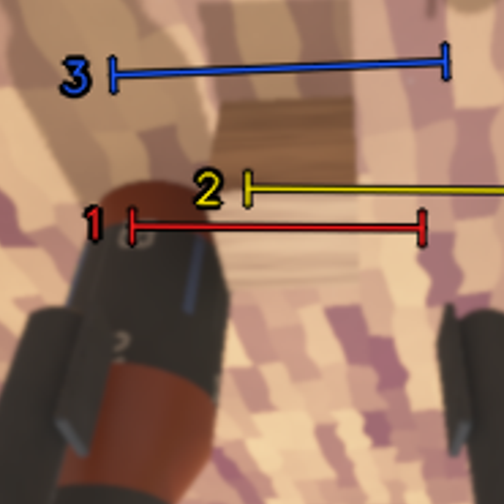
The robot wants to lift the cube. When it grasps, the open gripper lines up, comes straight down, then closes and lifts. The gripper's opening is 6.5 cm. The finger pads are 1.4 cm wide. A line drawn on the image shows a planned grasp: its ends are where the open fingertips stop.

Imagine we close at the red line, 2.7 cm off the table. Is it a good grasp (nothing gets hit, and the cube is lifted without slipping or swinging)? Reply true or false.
true
